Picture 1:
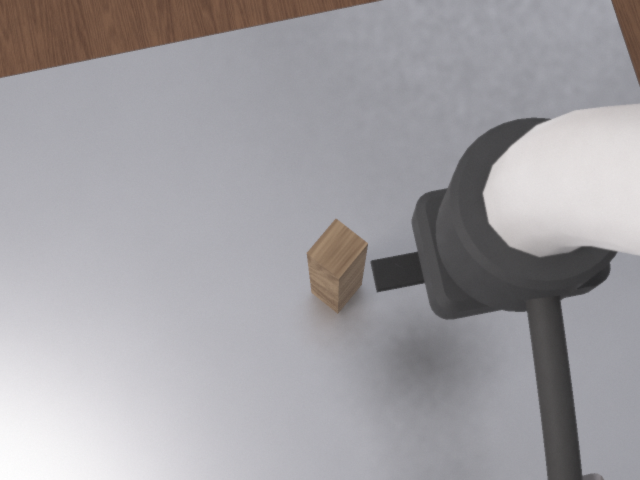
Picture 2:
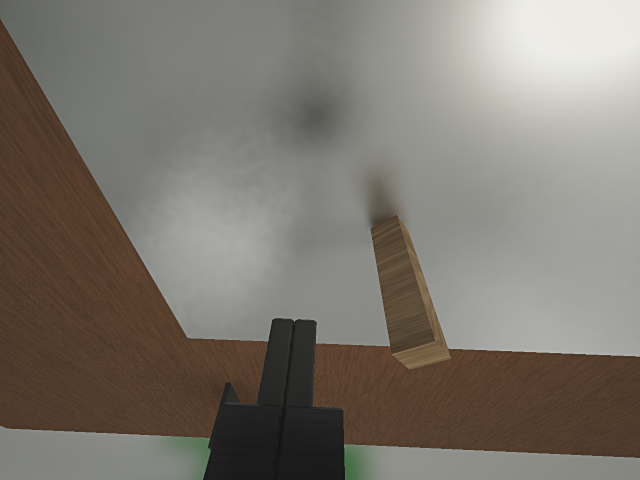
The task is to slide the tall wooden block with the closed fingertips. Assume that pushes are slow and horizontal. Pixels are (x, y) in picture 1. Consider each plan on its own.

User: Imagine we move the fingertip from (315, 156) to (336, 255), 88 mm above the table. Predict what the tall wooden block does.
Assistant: It starts to tip over.

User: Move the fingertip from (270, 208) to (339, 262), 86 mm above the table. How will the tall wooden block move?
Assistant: It starts to tip over.
